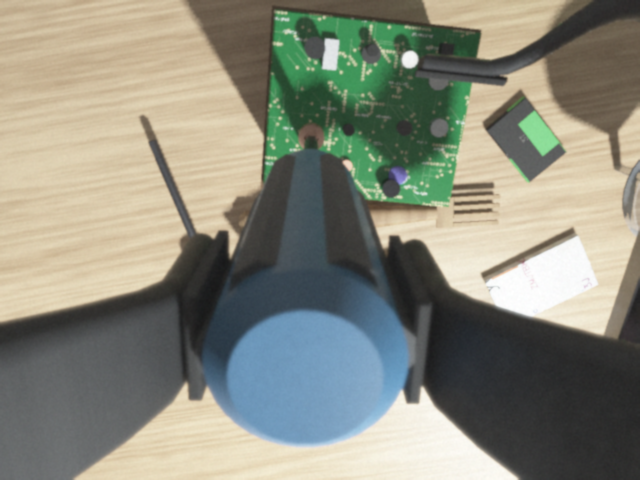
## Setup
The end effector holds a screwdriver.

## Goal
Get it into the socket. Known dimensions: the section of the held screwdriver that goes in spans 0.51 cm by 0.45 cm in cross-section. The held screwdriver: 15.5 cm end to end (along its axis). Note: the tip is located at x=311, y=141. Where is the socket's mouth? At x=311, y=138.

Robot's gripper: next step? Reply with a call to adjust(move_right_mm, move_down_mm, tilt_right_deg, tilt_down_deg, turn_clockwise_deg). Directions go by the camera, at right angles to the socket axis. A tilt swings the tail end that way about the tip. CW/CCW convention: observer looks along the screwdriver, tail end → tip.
adjust(0.0, 0.2, 0, 0, 0)
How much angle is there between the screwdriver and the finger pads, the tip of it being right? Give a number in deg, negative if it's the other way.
0
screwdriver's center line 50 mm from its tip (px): x=310, y=168
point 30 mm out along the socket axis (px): x=311, y=151
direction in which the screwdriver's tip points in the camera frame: [-0.02, -0.34, 0.94]
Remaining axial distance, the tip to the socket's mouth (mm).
Unclear from nearly end-on: about 1 to 23 mm. A side view would settle it.
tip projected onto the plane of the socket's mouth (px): x=311, y=137
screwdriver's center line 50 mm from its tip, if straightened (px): x=310, y=168
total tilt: 0°
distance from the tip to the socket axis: 0 mm
